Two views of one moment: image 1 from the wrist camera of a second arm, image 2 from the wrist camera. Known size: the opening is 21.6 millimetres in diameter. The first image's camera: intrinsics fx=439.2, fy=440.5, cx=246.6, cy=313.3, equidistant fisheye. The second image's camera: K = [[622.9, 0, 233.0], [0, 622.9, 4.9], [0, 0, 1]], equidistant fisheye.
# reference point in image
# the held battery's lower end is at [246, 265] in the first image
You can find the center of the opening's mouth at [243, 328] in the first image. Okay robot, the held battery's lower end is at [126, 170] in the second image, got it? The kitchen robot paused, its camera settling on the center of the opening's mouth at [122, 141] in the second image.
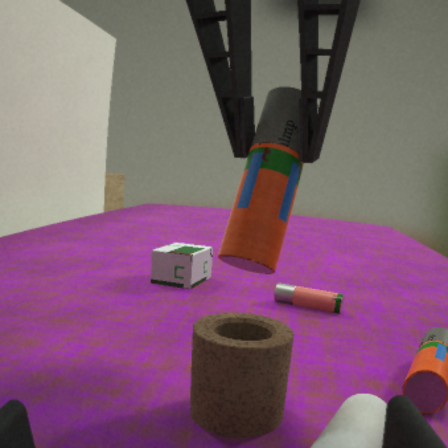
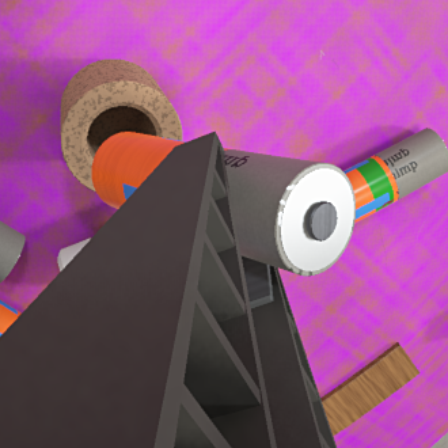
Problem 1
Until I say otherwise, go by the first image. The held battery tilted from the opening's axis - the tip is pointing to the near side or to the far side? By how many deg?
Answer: near side, 23 degrees
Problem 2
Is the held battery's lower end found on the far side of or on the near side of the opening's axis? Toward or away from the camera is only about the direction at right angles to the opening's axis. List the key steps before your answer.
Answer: The first image: tip at [246, 265], opening at [243, 328]
The second image: tip at [126, 170], opening at [122, 141]
Let g be the gap along the axis, d the offset away from the first image's camera, and s the offset to the right in the first image
s ≈ -1.0 mm
In the first image it looks 22.0 mm out along the axis: 0.94 g + 0.34 d = 22.0
In the second image it looks -1.6 mm across the axis (right is positive): 0.84 d + 0.54 s = -1.6
Solving: g = 23.9 mm, d = -1.3 mm
So: near side
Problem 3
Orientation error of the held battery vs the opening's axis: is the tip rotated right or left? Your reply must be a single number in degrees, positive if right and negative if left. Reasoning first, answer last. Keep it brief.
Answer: Tip at [246, 265]
50 mm back along its center line: [280, 142]
If it were straight, that would be at [258, 122]
The difference has a component of 25.6 px right
At about 2.78 px/mm, that's 25.6 / 2.78 = 9.2 mm
Its back end leans asin(9.2 / 50) = 11° that way, so its tip points left
So: -11
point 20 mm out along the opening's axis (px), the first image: [248, 275]
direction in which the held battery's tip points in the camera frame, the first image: [-0.26, 0.96, -0.09]
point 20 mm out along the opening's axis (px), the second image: [130, 164]
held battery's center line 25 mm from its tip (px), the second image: [178, 185]
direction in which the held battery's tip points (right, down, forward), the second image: [-0.63, 0.08, 0.77]
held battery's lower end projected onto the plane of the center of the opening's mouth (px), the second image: [117, 142]
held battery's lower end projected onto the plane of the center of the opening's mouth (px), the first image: [240, 329]
